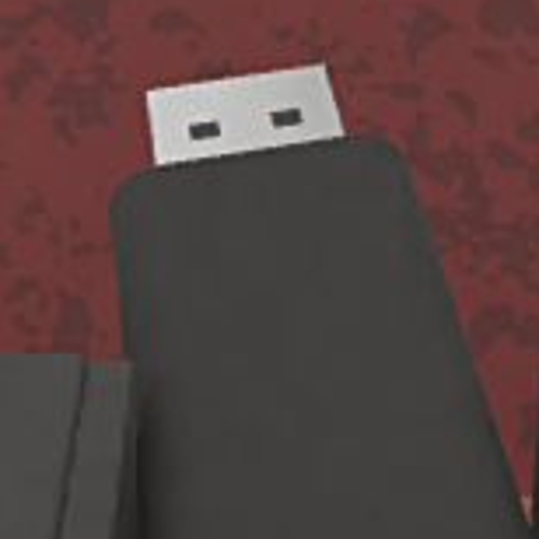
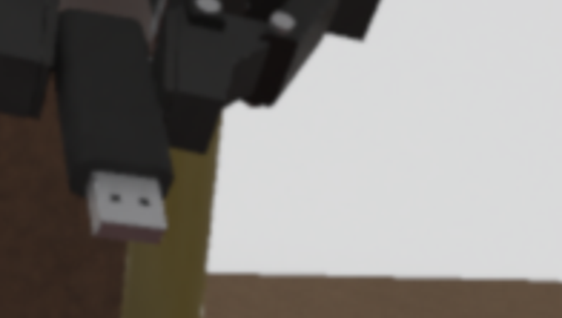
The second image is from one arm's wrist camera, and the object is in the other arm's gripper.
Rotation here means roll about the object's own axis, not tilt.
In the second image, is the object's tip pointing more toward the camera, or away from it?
toward
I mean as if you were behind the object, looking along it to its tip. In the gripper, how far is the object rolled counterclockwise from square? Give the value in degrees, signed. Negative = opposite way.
4.1
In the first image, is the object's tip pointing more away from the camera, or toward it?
away
